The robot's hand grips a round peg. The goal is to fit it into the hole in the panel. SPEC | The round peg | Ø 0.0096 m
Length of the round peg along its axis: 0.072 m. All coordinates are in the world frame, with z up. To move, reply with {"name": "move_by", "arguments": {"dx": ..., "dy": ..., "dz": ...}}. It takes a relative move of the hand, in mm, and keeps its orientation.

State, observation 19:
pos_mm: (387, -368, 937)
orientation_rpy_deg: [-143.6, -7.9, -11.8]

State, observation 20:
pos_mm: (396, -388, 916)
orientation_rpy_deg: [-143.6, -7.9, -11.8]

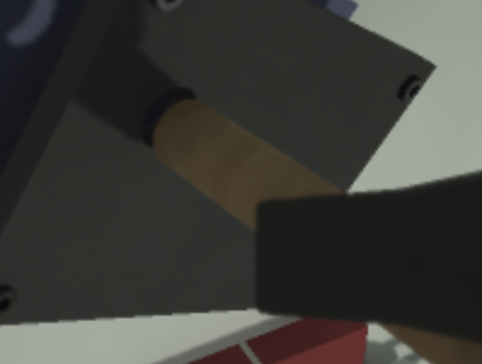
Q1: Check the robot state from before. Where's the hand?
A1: (396, -388, 916)
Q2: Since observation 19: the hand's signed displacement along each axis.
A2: (9, -20, -21)
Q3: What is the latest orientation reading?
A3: [-143.6, -7.9, -11.8]
